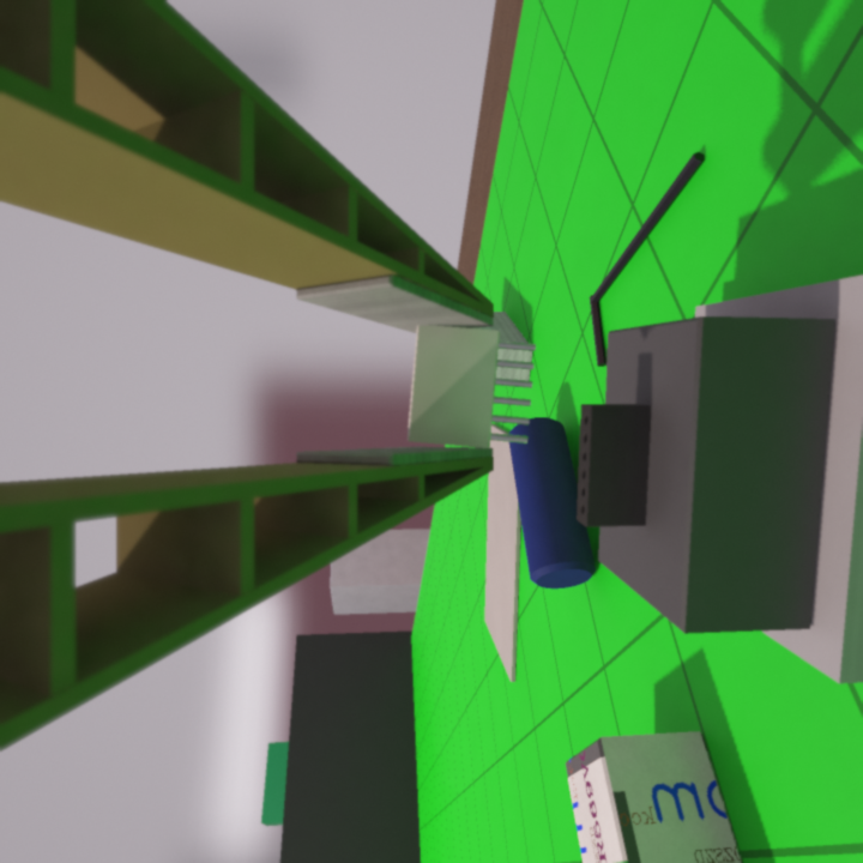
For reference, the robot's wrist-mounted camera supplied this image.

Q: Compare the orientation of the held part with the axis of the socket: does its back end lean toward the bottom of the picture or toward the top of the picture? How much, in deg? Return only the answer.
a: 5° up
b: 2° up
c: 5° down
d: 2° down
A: a
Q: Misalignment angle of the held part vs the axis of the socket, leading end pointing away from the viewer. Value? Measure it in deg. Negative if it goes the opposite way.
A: -8
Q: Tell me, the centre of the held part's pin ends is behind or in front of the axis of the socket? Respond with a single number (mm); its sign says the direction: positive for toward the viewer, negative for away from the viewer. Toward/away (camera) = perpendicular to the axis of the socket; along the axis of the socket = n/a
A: 1.2
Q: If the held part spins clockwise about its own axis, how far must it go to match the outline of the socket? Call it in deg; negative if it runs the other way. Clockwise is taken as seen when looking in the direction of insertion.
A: 6
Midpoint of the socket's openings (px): [583, 464]
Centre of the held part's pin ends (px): [531, 393]
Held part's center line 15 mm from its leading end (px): [452, 387]
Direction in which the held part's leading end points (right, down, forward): [1.00, 0.09, -0.04]
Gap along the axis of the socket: 10.8 mm
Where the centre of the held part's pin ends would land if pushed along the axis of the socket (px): [586, 394]
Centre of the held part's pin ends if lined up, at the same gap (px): [529, 465]
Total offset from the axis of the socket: 13.6 mm
